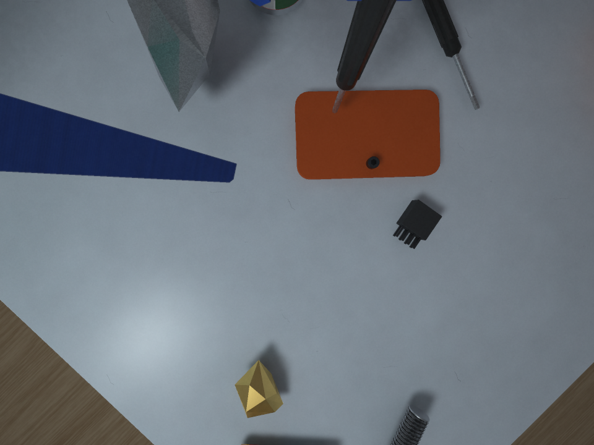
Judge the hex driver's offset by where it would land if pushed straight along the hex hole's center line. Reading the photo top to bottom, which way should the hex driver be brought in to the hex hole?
Toward the bottom
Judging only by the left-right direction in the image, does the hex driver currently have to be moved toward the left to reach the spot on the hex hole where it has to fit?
No
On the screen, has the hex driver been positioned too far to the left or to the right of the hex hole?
It has been positioned too far to the left.
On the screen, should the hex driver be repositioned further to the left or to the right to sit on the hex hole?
It should be repositioned further to the right.
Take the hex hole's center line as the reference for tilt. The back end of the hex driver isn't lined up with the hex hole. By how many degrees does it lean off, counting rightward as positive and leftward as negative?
-2°
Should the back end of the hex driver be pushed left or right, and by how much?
Right, 2°
